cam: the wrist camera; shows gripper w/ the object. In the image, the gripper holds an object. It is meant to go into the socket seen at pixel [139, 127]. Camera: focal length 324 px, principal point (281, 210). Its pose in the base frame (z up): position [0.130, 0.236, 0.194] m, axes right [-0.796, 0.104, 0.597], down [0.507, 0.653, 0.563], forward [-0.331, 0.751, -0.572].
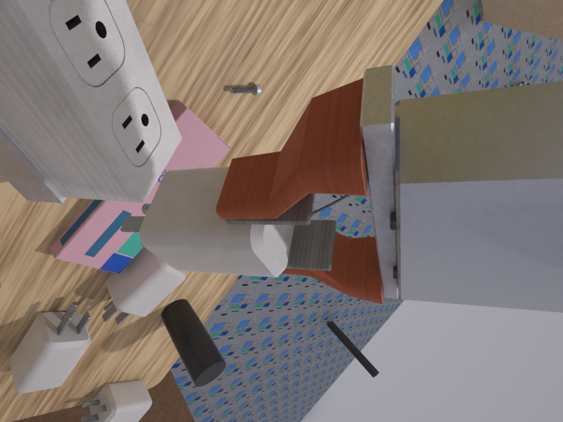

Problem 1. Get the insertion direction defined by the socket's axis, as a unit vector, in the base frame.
[0.68, 0.00, -0.73]
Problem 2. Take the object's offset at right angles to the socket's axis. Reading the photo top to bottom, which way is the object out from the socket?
Toward the bottom
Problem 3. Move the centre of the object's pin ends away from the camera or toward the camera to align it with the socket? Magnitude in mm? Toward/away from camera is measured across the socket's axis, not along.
Away, 11.8 mm
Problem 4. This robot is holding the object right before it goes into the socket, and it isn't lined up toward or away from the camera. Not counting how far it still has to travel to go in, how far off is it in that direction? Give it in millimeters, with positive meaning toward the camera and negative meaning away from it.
+11.8 mm
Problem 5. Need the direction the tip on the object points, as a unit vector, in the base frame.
[0.64, 0.17, -0.75]
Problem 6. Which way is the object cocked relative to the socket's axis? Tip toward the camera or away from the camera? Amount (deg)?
Away, 9 deg
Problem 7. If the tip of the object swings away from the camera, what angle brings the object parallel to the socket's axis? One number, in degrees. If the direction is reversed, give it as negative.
-9
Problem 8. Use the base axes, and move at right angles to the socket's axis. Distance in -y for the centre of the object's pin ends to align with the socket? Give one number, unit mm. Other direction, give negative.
20.5
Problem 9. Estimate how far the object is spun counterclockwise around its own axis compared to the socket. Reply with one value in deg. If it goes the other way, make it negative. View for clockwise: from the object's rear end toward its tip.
9
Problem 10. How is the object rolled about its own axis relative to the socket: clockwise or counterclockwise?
Counterclockwise
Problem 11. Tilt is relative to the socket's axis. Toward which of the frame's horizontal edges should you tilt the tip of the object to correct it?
Toward the top edge
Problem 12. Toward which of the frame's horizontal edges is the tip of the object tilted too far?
Toward the bottom edge
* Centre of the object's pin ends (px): (139, 220)
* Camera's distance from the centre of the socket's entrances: 16.2 cm
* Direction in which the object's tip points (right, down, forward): [-0.94, 0.01, 0.34]
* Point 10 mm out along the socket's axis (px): (159, 128)
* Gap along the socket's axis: 8.5 mm
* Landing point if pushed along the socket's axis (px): (121, 219)
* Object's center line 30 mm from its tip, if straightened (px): (206, 226)
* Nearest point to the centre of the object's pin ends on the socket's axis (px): (156, 127)
